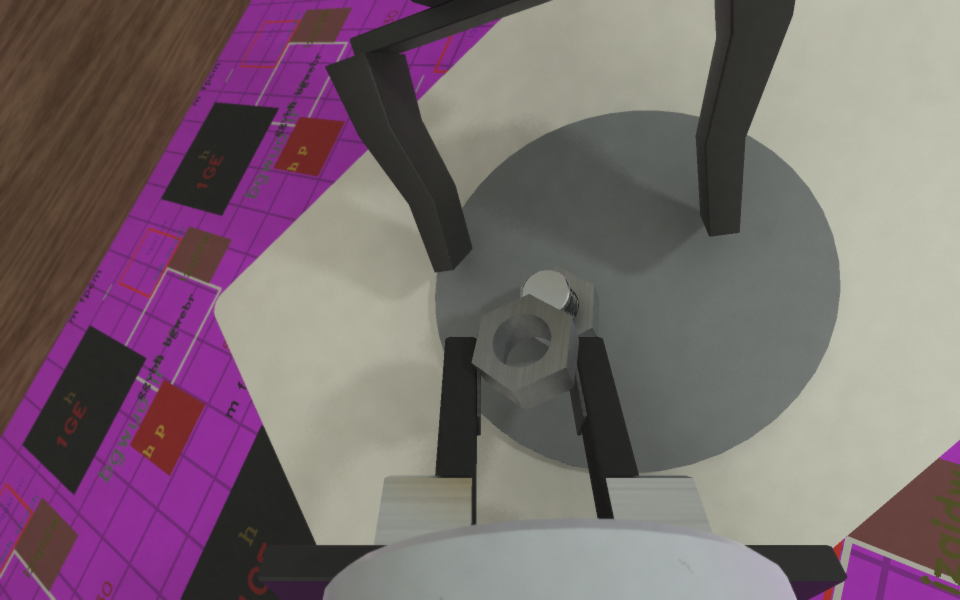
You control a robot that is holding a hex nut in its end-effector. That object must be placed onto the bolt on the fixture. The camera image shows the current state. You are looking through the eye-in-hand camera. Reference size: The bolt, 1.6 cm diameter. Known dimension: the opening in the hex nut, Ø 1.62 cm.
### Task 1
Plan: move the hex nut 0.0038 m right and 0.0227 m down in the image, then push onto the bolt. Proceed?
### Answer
Not yet. That move goes the wrong way. Tilt the hex nut's top 14° down in the image, pivoting on its leading end. Shift the hex nut 0.0038 m right and 0.0227 m up in the image. Then slide it straight on.
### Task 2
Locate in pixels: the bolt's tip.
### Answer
(544, 291)
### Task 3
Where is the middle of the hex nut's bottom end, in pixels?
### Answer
(532, 361)
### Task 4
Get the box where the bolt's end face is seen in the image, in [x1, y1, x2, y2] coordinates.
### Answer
[522, 270, 567, 313]
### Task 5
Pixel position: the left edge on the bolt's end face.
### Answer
(522, 294)
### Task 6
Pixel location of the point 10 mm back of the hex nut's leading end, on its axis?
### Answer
(524, 345)
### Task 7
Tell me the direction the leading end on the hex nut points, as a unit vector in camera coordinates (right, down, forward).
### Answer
[0.32, 0.54, 0.78]
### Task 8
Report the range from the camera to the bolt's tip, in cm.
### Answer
14.2 cm
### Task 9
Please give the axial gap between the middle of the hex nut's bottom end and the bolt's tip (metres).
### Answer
0.0038 m
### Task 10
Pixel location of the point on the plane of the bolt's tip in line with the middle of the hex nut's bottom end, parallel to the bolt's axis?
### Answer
(536, 364)
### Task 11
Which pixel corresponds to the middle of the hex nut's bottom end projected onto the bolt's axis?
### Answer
(541, 287)
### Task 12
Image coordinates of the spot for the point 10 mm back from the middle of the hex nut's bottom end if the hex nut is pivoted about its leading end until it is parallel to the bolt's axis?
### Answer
(523, 354)
